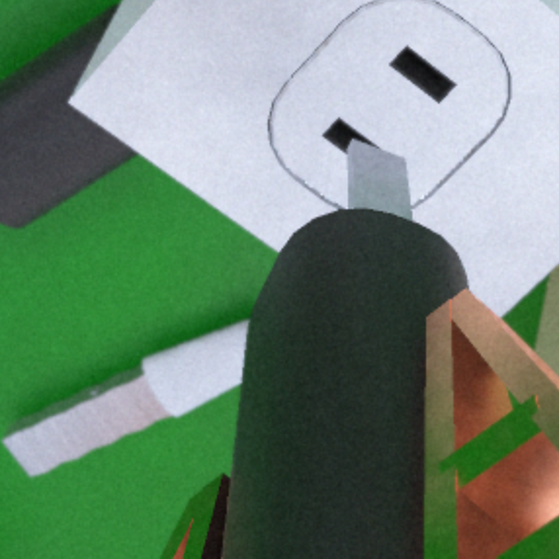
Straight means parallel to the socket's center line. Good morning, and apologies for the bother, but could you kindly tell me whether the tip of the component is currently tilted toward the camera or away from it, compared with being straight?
Toward
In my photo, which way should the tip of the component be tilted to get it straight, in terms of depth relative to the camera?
Away from the camera
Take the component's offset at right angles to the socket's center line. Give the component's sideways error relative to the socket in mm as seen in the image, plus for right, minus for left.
-5 mm
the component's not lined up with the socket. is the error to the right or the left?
to the left
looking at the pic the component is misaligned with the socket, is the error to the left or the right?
to the left
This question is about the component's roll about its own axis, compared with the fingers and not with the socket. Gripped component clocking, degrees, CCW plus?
+23°
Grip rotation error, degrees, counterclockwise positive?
+23°
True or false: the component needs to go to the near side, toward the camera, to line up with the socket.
True
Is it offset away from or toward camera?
Away
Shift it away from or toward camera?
Toward
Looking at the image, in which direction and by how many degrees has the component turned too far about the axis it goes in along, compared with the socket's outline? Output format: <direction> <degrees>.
counterclockwise 17
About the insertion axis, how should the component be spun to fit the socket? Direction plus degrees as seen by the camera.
CW 17°
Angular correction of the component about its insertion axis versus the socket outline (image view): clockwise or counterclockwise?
clockwise
